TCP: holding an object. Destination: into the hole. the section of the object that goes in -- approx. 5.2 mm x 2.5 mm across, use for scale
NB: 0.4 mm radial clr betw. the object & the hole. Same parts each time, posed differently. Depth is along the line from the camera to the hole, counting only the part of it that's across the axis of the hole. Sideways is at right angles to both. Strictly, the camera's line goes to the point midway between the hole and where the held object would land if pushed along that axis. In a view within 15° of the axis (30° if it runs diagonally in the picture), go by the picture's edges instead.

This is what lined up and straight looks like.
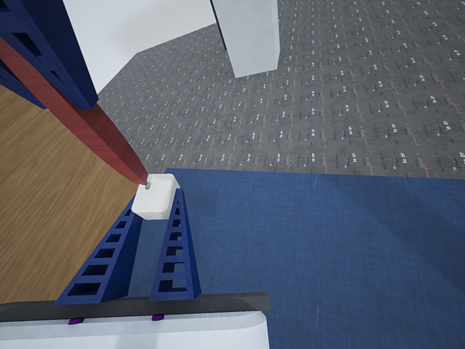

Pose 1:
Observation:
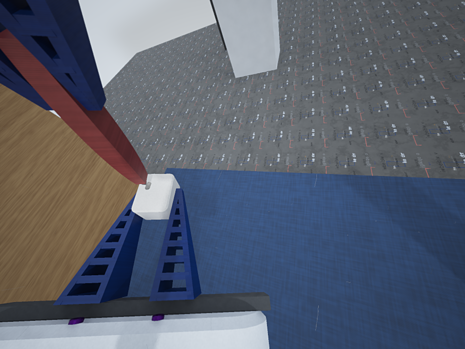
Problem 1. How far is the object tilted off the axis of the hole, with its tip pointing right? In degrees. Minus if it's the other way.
-1.3
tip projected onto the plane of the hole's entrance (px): (148, 185)
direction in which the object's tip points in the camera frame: [-0.08, 0.51, 0.86]

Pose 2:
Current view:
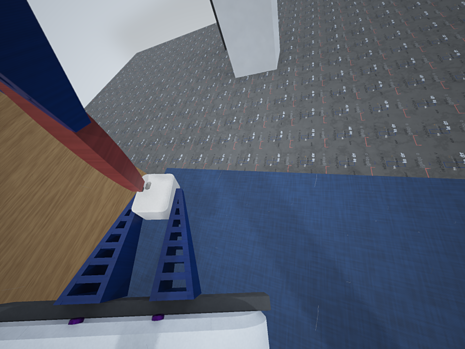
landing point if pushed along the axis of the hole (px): (142, 190)
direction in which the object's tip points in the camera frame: [-0.03, 0.52, 0.86]

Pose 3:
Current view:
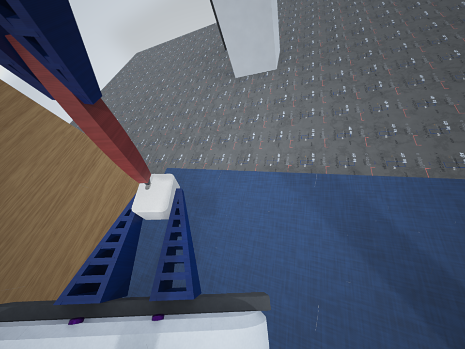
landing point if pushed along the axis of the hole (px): (149, 184)
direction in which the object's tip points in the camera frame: [0.06, 0.62, 0.78]

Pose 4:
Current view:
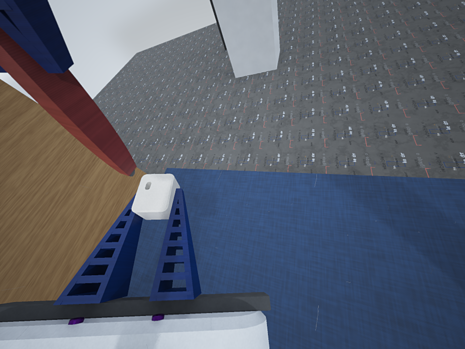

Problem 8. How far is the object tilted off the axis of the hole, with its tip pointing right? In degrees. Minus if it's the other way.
-1.7
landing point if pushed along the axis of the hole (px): (144, 185)
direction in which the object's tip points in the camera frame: [-0.06, 0.54, 0.84]

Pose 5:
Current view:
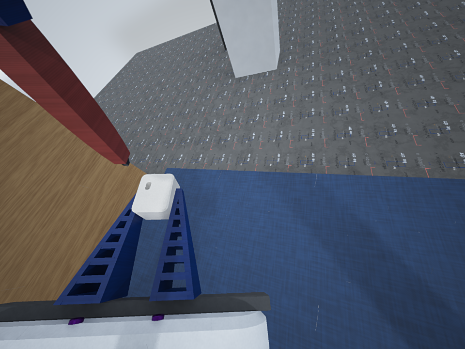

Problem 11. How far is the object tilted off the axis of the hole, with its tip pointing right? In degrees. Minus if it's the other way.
0.0
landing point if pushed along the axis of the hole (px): (148, 185)
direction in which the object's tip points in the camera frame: [-0.02, 0.53, 0.84]

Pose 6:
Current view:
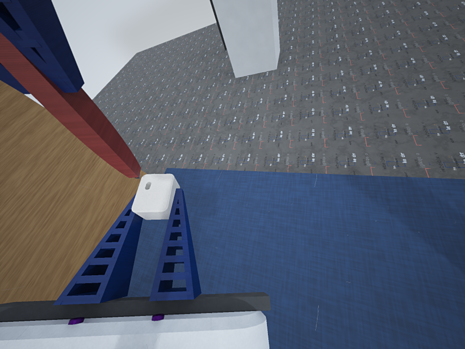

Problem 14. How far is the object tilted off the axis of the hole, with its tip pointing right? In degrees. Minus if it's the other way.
0.0
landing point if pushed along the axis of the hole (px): (144, 182)
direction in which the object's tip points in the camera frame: [-0.02, 0.54, 0.84]

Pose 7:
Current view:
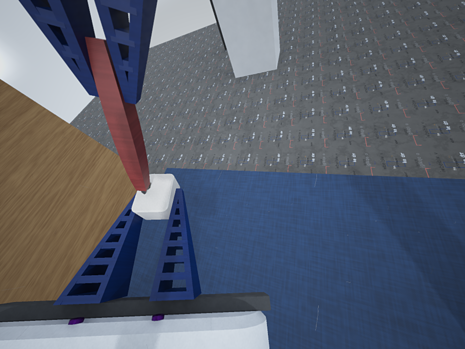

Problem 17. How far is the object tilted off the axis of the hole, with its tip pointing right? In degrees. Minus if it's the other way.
-19.4
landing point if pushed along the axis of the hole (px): (145, 193)
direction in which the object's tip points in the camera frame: [-0.14, 0.78, 0.61]
